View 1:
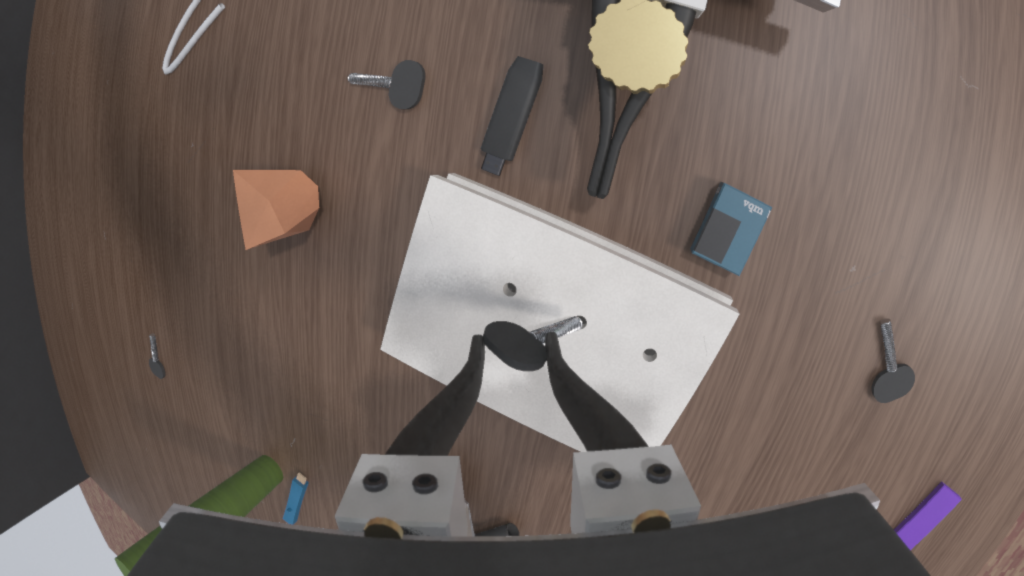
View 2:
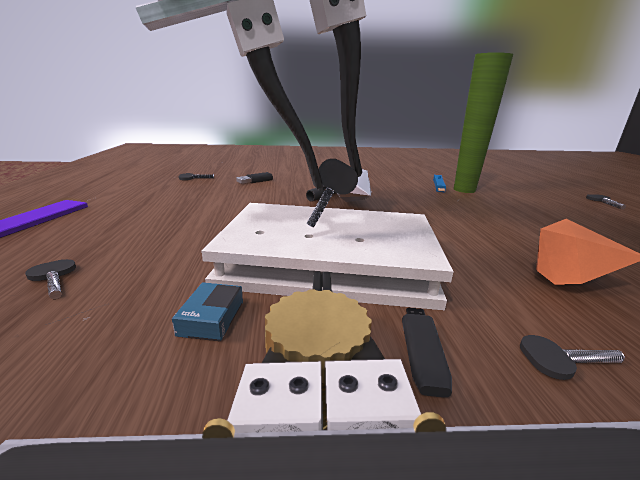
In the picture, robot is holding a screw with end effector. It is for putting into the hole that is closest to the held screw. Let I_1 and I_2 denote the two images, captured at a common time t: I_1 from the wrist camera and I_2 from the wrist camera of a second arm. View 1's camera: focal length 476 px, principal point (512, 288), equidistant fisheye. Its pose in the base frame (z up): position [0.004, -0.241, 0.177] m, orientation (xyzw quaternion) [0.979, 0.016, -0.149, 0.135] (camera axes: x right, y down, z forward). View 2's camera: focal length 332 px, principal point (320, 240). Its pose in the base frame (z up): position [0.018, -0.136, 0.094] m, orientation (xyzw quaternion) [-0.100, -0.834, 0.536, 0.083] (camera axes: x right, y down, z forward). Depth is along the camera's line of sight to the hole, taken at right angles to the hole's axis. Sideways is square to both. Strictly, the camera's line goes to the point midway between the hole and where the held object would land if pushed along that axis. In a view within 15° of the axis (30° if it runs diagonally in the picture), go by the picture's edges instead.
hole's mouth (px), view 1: (579, 322)
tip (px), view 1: (576, 323)
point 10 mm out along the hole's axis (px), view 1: (574, 332)
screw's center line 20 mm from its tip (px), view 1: (536, 337)
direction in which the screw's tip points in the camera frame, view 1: [0.71, -0.17, 0.69]
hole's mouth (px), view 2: (309, 236)
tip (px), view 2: (310, 225)
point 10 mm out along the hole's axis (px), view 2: (309, 219)
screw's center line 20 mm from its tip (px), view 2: (328, 192)
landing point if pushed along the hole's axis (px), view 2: (309, 237)
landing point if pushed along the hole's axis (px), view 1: (580, 316)
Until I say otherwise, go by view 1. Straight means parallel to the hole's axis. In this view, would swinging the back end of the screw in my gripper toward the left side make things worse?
Yes
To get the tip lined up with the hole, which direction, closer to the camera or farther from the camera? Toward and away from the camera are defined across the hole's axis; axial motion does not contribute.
farther
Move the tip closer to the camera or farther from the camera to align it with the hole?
farther
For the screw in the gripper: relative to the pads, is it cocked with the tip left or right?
right
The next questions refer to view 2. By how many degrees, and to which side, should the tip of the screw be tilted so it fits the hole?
27° to the right
